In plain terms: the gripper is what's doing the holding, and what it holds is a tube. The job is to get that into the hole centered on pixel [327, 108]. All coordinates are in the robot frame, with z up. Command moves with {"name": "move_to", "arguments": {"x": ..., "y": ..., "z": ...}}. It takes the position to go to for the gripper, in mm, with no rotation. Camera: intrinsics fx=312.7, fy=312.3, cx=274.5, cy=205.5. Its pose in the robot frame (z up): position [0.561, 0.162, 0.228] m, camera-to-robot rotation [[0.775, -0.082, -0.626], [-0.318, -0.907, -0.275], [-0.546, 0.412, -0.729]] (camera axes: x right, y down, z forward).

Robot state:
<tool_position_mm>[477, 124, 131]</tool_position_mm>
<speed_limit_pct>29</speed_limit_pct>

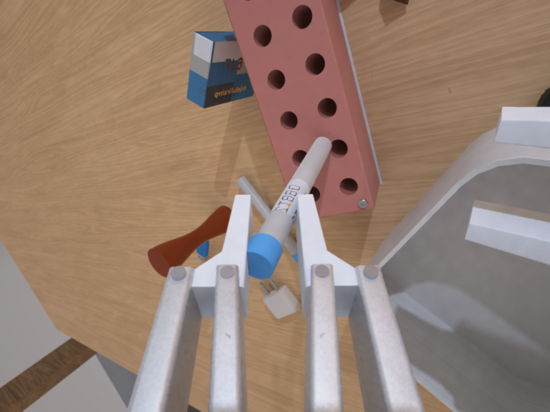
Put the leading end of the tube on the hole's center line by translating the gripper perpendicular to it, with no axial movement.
{"name": "move_to", "arguments": {"x": 484, "y": 143, "z": 129}}
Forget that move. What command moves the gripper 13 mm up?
{"name": "move_to", "arguments": {"x": 477, "y": 124, "z": 144}}
